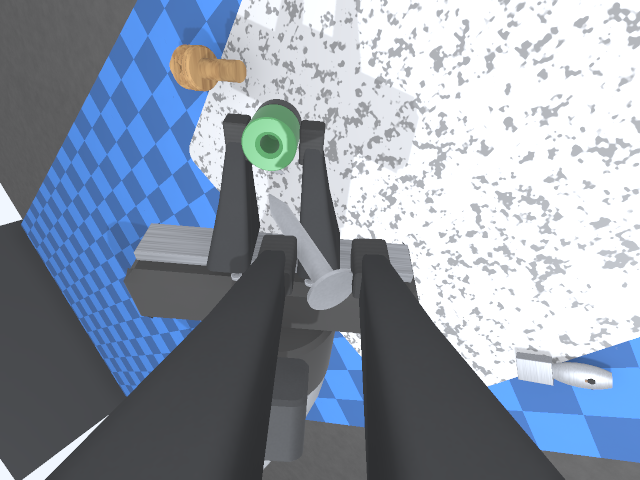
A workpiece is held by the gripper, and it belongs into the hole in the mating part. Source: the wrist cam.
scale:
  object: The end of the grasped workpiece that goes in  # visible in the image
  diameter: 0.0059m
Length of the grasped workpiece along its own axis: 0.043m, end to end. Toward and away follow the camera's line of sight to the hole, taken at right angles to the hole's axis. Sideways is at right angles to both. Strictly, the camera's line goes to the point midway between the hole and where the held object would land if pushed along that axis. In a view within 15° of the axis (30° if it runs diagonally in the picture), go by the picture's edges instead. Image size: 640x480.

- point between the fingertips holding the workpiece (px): (324, 248)

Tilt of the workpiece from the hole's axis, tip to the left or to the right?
left

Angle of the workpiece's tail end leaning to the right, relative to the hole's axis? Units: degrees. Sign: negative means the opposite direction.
30
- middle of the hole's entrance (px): (268, 145)
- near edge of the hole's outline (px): (272, 136)
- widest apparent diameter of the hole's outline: 20 px
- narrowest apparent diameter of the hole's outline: 18 px
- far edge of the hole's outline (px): (265, 154)

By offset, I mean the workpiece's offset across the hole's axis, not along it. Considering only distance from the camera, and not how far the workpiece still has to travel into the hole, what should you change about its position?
Move it closer to the camera

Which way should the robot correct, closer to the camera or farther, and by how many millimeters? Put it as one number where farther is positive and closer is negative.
-10.6 mm
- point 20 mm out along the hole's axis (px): (258, 171)
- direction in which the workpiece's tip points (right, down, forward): [-0.45, -0.63, 0.64]
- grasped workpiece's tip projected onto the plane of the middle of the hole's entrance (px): (274, 178)

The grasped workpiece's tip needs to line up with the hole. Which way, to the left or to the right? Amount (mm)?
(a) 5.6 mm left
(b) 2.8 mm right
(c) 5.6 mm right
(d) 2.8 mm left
a

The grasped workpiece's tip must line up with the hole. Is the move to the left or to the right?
left
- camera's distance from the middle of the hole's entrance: 11.9 cm
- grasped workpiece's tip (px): (269, 194)
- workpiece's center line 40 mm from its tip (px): (327, 282)
